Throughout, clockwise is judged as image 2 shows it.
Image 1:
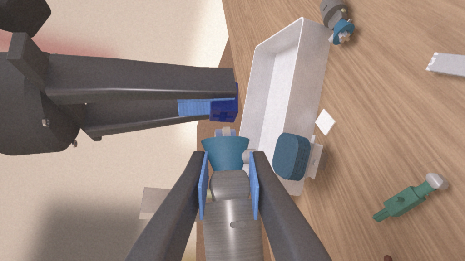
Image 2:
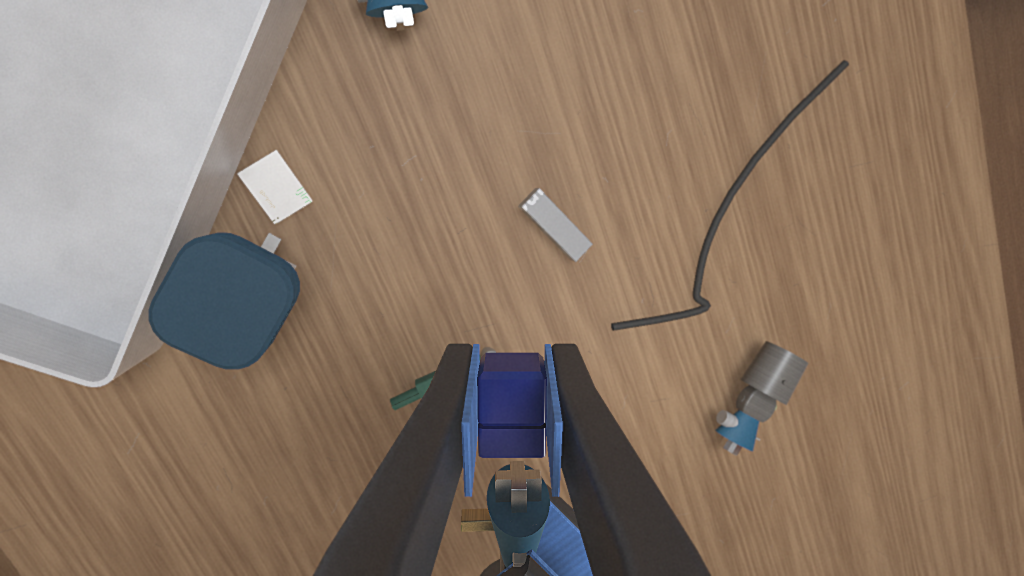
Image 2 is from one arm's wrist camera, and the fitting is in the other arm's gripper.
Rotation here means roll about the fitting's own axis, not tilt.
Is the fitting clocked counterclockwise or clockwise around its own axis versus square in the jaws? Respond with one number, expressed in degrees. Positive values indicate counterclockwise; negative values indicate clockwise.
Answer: 10
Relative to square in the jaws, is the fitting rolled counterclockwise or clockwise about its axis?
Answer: Counterclockwise
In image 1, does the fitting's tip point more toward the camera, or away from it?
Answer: Away
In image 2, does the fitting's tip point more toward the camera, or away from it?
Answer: Toward
